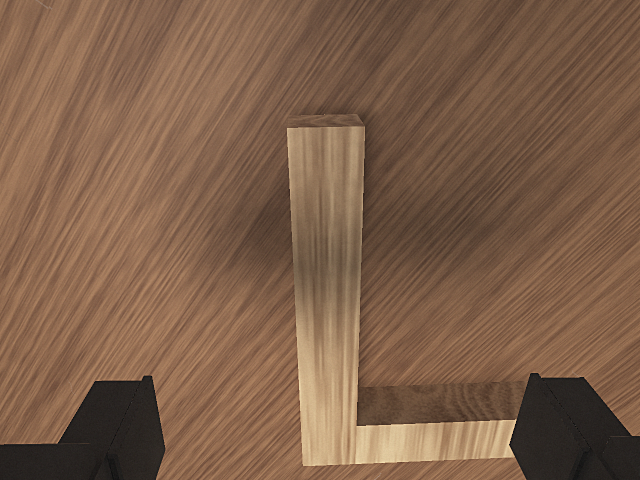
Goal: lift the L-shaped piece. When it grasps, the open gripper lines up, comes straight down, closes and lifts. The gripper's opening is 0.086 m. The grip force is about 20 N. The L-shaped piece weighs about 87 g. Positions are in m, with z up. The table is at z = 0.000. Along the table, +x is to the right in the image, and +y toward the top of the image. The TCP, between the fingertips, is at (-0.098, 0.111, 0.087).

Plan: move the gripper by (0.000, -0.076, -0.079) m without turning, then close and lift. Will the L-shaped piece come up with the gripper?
No
